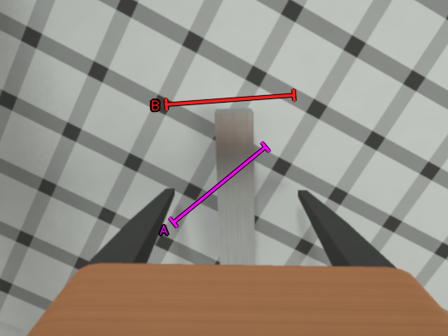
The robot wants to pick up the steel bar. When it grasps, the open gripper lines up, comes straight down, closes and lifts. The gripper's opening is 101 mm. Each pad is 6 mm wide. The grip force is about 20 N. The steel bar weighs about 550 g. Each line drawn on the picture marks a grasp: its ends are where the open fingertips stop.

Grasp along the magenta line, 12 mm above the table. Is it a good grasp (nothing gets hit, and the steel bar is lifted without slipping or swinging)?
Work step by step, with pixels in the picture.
Open fingertips: (173, 222) and (265, 147)
Way in: clear.
The fingers overlap it by 5 mm from their tips.
Width at the pads: 37 mm
Once gripped, the pads press on it about 30° from head-on.
Weight: about 550 g
Center of mass: (235, 193), 20 mm horizontally from the middle of where it's gripped
That's more twist than the pads can resist.
Answer: No.
